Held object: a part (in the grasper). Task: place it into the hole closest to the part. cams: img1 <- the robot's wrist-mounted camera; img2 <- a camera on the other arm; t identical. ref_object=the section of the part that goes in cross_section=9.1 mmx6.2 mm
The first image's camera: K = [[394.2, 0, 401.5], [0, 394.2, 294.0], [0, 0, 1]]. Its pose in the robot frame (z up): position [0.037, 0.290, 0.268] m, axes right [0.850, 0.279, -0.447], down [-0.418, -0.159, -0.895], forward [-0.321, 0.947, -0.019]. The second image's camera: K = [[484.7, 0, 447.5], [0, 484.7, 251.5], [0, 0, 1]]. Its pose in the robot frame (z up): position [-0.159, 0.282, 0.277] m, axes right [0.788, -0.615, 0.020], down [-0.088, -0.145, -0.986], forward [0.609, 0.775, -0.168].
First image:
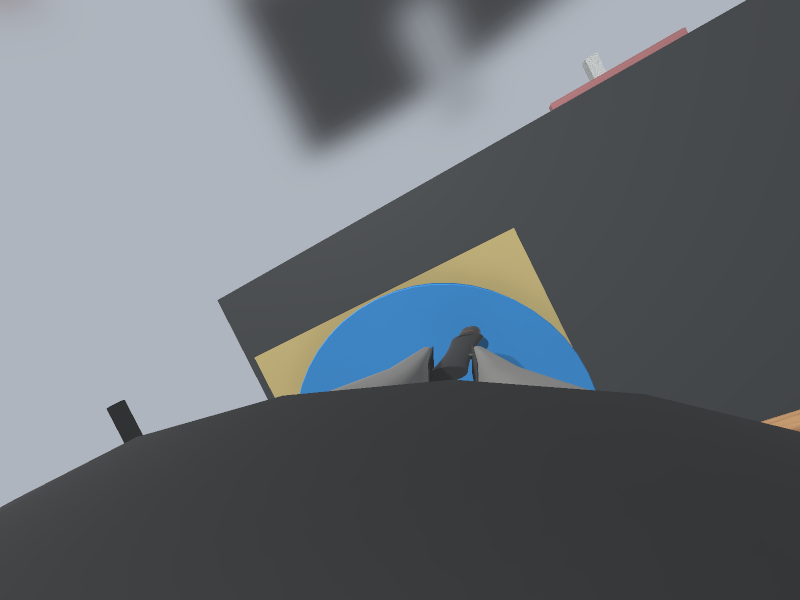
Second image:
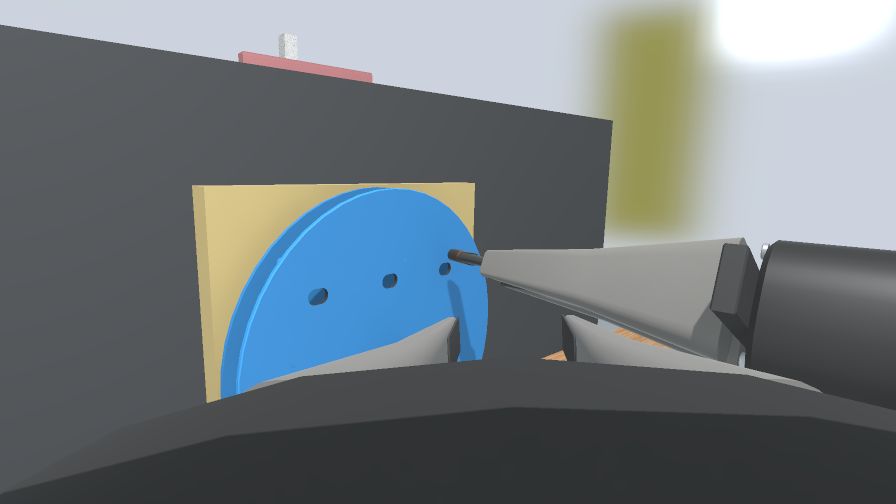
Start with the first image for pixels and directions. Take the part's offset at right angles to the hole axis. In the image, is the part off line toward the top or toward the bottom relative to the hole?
Toward the top

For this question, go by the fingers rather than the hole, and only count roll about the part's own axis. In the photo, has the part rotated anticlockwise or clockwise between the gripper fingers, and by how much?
It has rotated 13° anticlockwise between the fingers.

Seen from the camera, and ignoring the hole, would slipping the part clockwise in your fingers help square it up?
Yes

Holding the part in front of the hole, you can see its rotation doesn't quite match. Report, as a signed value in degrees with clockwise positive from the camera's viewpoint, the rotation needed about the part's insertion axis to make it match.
-12 degrees

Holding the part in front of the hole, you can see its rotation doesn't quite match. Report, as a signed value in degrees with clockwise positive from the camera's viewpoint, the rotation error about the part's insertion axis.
+12 degrees

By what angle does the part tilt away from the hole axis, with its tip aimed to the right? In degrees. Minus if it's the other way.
13

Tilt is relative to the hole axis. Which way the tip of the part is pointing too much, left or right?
It points too much to the right.

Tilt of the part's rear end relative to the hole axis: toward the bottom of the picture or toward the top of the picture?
down

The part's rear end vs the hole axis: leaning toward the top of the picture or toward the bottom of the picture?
down
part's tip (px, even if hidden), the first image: (471, 332)
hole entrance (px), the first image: (478, 345)
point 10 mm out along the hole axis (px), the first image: (480, 349)
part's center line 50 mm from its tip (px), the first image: (450, 368)
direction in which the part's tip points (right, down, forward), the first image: [0.31, -0.17, 0.93]
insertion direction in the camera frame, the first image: [0.10, -0.07, 0.99]
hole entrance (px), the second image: (445, 269)
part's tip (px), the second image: (454, 254)
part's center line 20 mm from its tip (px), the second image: (478, 260)
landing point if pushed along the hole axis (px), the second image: (444, 253)
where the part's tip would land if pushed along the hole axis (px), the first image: (470, 330)
